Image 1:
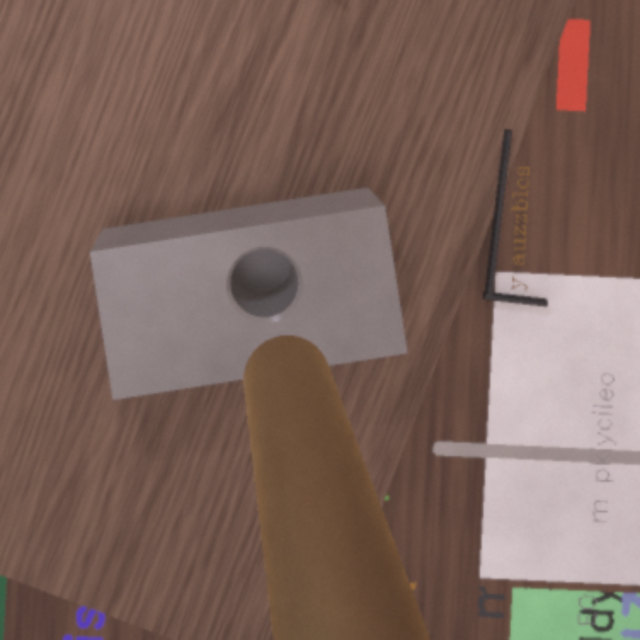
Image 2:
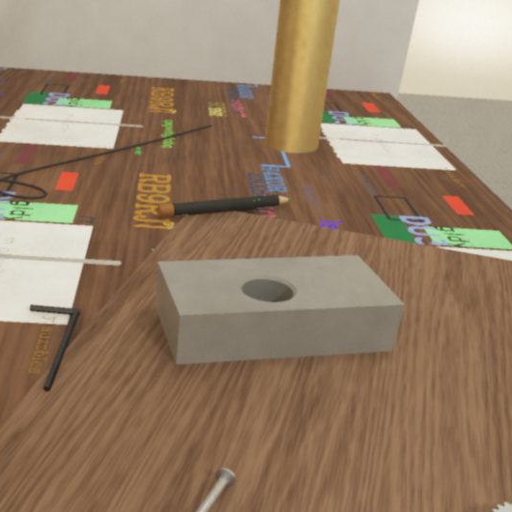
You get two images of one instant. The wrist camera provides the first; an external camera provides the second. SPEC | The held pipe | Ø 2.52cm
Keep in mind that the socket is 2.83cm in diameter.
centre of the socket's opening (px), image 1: (264, 284)
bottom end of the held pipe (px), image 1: (287, 378)
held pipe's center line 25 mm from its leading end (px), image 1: (300, 435)
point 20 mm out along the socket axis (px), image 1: (268, 306)
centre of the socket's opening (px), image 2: (267, 288)
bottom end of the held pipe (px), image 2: (291, 144)
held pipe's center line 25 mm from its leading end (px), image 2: (298, 89)
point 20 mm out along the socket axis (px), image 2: (272, 254)
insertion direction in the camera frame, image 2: [-0.06, 0.83, 0.56]
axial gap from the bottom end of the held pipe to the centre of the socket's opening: 79 mm
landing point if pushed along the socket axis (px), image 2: (268, 292)
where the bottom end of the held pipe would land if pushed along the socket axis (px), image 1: (265, 272)
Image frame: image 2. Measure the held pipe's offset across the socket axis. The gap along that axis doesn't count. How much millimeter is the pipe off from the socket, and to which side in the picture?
1 mm to the right
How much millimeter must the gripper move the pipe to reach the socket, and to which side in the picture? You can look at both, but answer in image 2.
1 mm to the left
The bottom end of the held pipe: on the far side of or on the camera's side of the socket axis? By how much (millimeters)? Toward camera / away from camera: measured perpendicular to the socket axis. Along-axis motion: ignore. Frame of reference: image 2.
5 mm to the camera's side
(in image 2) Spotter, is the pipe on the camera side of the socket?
Yes
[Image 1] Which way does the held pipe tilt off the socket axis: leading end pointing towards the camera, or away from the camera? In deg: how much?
0°
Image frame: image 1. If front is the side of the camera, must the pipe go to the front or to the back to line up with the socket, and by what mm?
To the back, 5 mm.
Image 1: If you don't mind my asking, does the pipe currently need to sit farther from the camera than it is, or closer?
farther
